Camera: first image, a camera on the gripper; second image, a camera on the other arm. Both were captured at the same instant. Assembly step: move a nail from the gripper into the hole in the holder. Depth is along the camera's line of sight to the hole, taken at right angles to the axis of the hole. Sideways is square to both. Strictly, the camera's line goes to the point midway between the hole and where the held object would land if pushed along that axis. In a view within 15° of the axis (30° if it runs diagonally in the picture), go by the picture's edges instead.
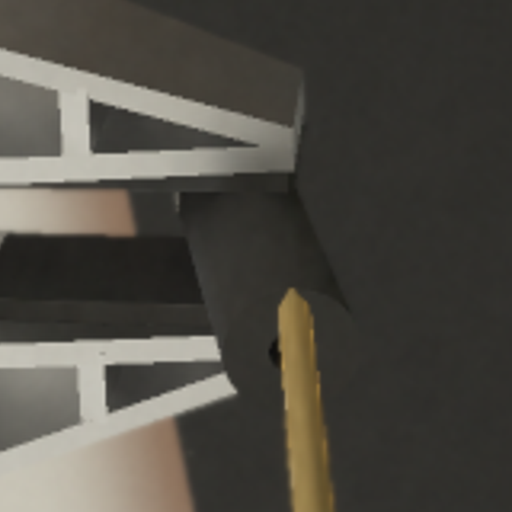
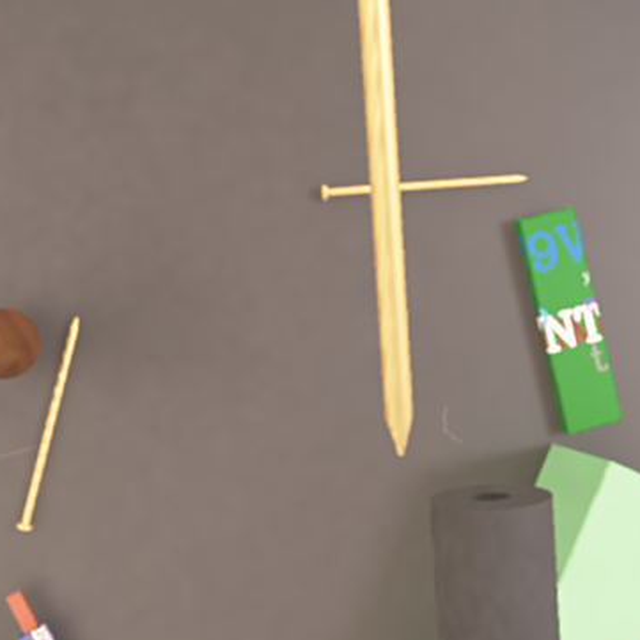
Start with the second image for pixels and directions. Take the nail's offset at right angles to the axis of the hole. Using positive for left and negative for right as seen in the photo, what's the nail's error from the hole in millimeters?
+6.1 mm

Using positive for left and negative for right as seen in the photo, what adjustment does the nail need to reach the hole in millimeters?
-6.1 mm

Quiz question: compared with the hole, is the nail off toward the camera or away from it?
Toward it

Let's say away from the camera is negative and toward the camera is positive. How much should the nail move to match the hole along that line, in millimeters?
-1.1 mm

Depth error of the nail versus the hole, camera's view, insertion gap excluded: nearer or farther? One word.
nearer

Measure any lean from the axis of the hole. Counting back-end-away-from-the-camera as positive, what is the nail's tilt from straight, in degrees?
-7.4 degrees

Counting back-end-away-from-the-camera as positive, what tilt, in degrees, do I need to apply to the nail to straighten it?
7.4 degrees
